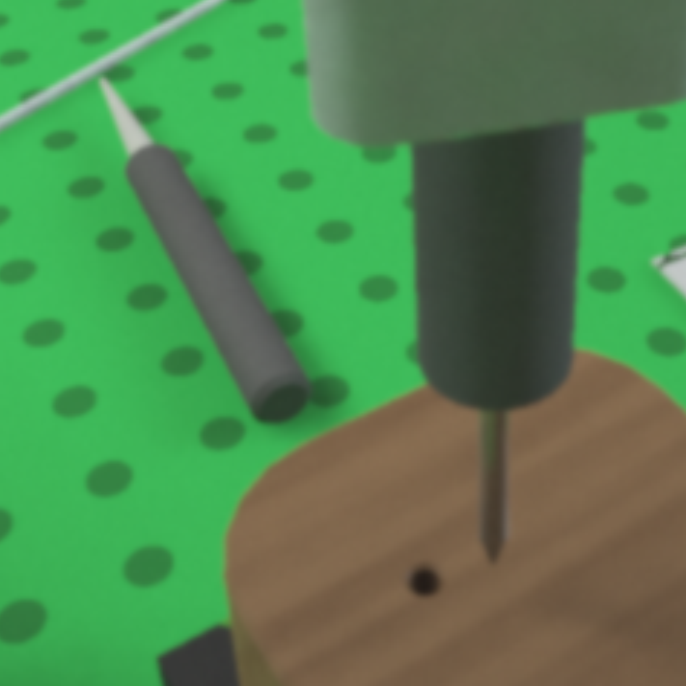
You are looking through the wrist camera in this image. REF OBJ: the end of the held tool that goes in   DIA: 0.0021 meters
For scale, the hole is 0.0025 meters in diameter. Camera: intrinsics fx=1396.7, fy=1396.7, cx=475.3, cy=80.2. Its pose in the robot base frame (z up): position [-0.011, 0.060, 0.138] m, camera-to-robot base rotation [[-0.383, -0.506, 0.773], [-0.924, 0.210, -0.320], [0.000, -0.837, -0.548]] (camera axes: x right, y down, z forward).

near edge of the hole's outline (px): [424, 593]
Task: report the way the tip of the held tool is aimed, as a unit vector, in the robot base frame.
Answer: [0.00, 0.00, -1.00]
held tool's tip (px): [493, 563]
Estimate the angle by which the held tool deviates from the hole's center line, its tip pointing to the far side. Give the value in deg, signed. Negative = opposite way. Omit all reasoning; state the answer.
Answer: 0
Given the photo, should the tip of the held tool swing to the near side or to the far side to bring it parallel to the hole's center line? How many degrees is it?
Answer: 0 degrees
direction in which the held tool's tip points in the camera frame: [0.00, 0.84, 0.55]
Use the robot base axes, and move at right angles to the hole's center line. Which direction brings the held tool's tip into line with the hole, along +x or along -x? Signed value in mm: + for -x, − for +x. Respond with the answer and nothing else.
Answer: -3.3
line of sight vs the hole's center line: 37 degrees
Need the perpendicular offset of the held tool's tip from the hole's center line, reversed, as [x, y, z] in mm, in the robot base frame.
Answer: [3.3, 4.2, 0.0]
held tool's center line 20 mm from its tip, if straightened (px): [495, 365]
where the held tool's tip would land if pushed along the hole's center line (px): [492, 595]
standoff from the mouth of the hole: 3.7 mm
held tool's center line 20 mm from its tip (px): [495, 365]
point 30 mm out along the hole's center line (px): [415, 278]
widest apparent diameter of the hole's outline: 33 px
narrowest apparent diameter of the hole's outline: 27 px
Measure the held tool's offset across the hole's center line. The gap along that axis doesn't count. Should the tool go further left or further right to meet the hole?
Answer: left
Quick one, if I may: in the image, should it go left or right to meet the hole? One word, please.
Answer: left
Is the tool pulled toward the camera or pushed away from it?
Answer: pulled
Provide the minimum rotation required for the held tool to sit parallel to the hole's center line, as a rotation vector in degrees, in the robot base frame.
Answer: [0, 0, 0]
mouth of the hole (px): [425, 579]
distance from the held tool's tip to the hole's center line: 5.3 mm
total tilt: 0 degrees
